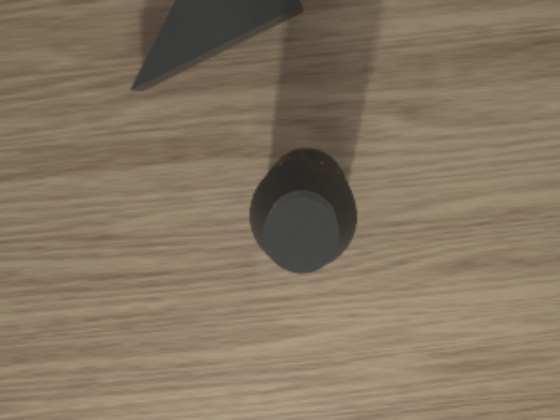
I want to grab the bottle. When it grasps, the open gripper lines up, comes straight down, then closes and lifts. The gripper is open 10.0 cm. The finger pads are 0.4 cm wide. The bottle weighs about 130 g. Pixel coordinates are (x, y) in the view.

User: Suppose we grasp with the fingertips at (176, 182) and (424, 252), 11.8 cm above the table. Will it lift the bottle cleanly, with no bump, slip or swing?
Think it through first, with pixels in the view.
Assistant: Way in: clear.
The fingers overlap it by 1.6 cm from their tips.
Width at the pads: 2.7 cm
Once gripped, the pads press on it about 5° from head-on.
Weight: about 130 g
Center of mass: (305, 204), 0.4 cm horizontally from the middle of where it's gripped
The pads can hold that.
Answer: Yes.
